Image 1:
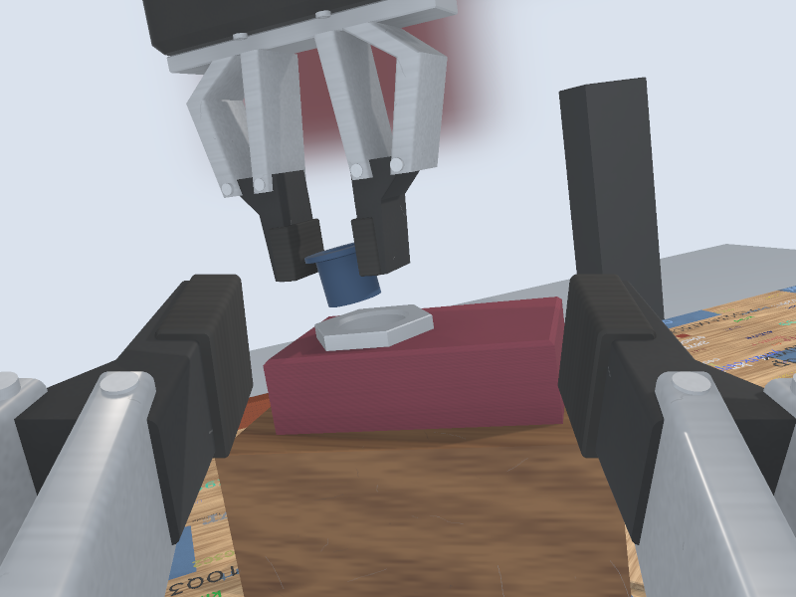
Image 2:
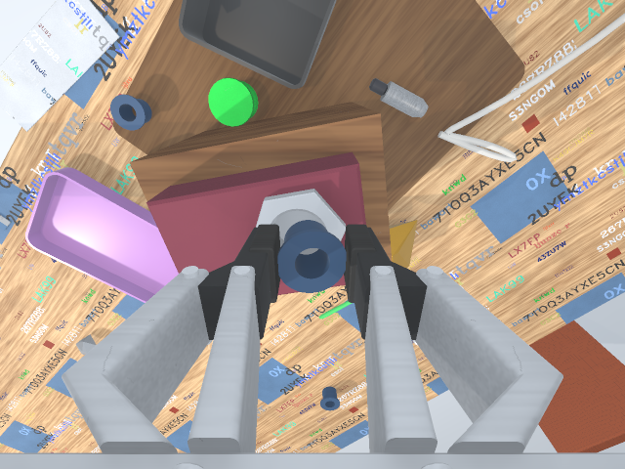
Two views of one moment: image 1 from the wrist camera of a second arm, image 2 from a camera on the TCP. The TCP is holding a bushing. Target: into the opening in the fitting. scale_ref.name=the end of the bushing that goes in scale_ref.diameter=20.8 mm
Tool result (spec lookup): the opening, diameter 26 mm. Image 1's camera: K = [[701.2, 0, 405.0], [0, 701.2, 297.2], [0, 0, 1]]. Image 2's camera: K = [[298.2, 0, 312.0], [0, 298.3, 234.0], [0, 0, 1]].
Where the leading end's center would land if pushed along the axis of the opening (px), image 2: [307, 232]
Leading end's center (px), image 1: [355, 299]
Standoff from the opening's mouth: 9 mm
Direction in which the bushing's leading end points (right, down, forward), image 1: [0.26, 0.95, 0.16]

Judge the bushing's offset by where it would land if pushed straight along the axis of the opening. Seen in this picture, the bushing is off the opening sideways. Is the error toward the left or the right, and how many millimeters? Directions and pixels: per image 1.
Toward the left, 5 mm

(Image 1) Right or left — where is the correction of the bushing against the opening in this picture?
Right
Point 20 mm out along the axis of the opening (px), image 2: [295, 258]
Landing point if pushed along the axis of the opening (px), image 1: [358, 321]
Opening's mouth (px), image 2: [297, 236]
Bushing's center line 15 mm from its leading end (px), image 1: [344, 261]
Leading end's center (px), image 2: [307, 241]
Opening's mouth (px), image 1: [371, 319]

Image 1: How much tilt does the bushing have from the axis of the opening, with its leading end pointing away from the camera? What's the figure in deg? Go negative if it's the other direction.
-2.6

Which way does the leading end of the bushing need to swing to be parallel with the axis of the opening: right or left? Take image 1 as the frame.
Left

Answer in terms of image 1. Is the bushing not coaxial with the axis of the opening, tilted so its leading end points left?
No

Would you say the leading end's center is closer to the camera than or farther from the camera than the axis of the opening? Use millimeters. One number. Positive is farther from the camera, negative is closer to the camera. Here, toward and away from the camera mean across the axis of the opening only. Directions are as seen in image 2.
-3

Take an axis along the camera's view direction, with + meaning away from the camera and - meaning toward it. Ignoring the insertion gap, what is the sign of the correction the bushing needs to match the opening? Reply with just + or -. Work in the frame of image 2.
+

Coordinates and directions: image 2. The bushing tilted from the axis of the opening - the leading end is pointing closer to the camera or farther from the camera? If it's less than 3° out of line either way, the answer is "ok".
ok
